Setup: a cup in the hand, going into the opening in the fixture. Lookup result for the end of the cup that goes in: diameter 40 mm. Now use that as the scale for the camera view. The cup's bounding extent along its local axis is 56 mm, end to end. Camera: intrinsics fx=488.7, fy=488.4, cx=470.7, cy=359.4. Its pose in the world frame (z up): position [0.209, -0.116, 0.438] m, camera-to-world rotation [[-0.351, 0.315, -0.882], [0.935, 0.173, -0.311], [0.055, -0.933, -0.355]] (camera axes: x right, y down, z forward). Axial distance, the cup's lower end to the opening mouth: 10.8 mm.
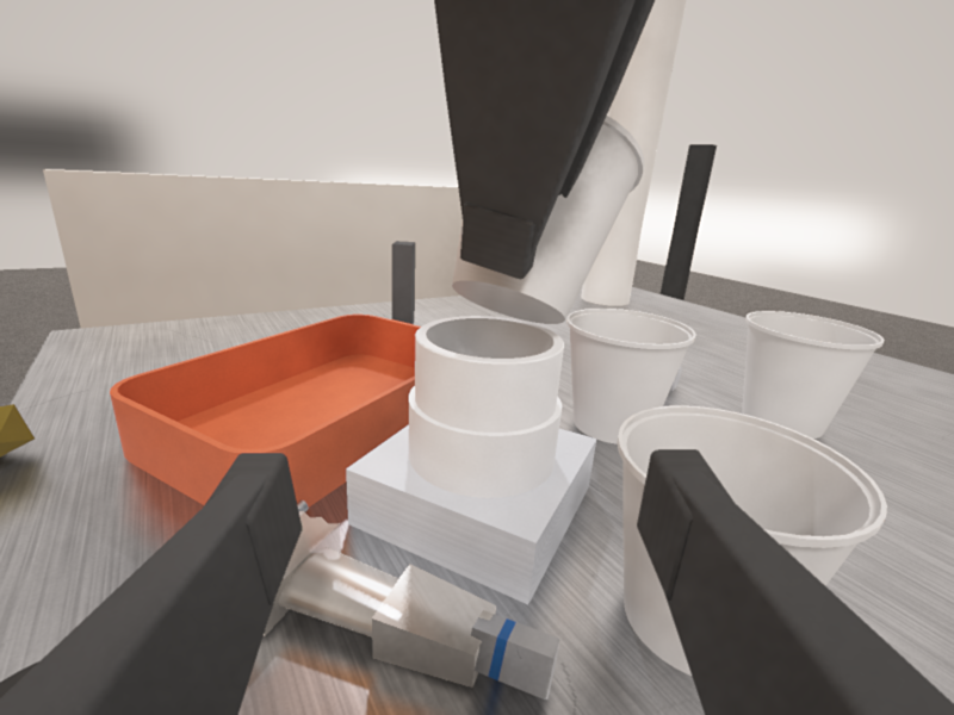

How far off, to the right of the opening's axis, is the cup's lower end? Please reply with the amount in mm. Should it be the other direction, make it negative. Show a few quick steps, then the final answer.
Lower end at (507, 303), opening at (489, 336)
Gap along the axis ≈ 10.8 mm
Pushed straight in, it lands at (505, 334)
Its miss has a component of 15.4 px right
Scale that way ≈ 2.91 px/mm
Offset = 15.4 / 2.91 = 5.3 mm
Final answer: 5.3

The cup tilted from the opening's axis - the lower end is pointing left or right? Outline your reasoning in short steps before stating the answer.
Lower end at (507, 303)
10 mm back along its center line: (516, 276)
If it were straight, that would be at (510, 274)
The difference has a component of 6.8 px right
At about 2.98 px/mm, that's 6.8 / 2.98 = 2.3 mm
Its top leans asin(2.3 / 10) = 13° that way, so its lower end points left
Final answer: Left

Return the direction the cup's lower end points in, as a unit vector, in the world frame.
[0.49, -0.10, -0.87]

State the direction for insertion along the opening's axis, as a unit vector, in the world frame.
[0.00, 0.00, -1.00]

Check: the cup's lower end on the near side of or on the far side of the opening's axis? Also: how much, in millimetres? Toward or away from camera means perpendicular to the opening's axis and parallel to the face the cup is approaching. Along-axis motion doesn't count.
3.6 mm to the far side

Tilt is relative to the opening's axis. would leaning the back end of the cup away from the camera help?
no

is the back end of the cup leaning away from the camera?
yes

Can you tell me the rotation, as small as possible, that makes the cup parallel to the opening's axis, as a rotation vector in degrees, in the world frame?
[6, 29, 0]

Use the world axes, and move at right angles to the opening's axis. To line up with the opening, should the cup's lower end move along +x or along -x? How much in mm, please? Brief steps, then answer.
Move right ≈ -5.3 mm, along [-0.28, 0.96, 0.00]
Move to the far side ≈ -3.6 mm, along [-0.96, -0.28, 0.00]
x: -5.3 × -0.28 + -3.6 × -0.96 = 4.9 mm
Final answer: 4.9 mm +x

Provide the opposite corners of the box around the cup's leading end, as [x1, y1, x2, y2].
[452, 280, 565, 324]

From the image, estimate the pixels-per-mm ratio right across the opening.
2.9

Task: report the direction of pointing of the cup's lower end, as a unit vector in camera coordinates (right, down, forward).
[-0.31, 0.95, -0.09]

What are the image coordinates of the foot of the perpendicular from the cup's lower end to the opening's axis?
(492, 305)
